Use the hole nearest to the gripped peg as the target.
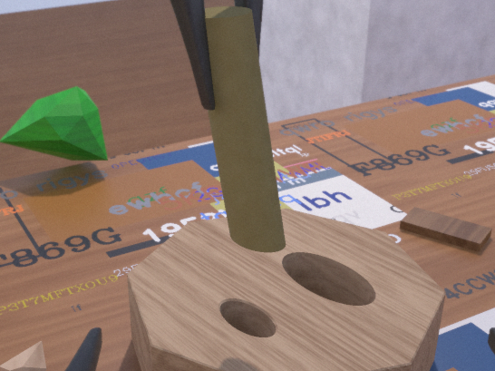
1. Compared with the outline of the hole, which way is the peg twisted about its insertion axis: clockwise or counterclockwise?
It's twisted clockwise.
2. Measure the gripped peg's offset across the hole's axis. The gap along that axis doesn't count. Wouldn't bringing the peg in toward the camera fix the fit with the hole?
No
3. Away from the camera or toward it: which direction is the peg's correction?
Away from the camera.
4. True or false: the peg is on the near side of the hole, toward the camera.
True
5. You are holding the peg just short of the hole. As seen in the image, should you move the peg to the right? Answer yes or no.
No
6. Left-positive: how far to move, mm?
2.9 mm
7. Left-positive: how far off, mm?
-2.9 mm
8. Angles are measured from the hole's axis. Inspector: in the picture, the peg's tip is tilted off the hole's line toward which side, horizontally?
Right
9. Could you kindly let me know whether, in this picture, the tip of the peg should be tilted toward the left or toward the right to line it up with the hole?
The tip should be tilted toward the left.
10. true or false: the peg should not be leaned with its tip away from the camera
false
